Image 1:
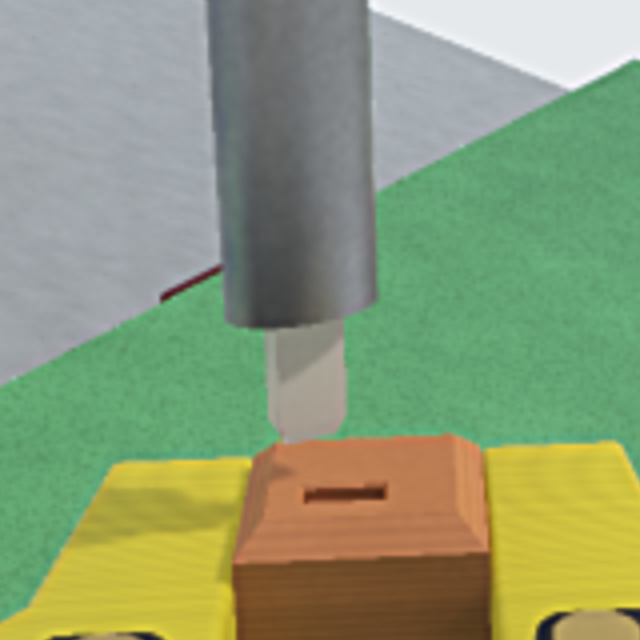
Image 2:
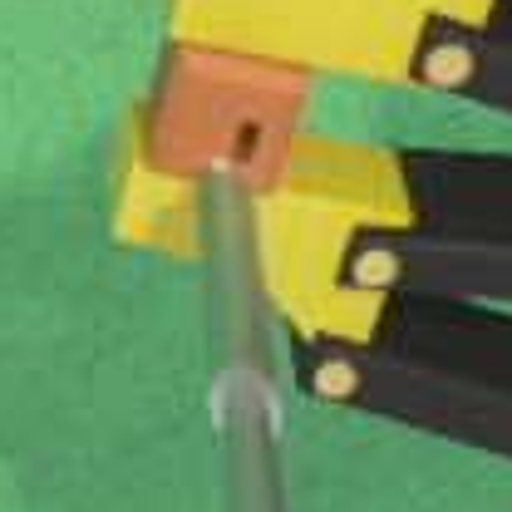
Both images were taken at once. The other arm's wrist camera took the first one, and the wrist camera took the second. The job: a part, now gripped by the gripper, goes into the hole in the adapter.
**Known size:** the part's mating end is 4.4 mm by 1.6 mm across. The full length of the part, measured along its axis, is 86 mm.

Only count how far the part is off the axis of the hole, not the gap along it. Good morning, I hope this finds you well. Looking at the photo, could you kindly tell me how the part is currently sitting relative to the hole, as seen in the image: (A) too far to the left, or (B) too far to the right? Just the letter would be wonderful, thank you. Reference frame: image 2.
A

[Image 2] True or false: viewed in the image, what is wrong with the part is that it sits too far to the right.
False

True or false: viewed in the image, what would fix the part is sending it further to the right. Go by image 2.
True

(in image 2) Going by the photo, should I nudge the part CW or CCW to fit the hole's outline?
Nudge it 29° CW.

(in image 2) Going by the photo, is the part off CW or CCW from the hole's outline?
It's off 29° CCW.

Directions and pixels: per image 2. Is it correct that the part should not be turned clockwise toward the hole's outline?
No

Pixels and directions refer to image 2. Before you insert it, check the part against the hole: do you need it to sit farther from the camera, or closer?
Closer

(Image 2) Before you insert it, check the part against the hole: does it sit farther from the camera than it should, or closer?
Farther
